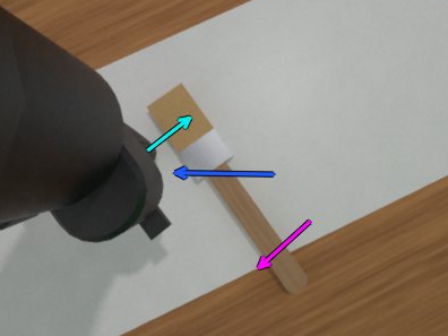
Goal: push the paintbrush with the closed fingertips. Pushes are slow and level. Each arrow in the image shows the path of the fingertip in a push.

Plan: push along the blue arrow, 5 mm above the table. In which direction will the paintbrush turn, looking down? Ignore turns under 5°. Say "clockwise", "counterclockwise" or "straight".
straight

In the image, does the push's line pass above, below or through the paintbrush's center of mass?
Through it

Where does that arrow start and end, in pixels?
From (272, 174) to (175, 172)
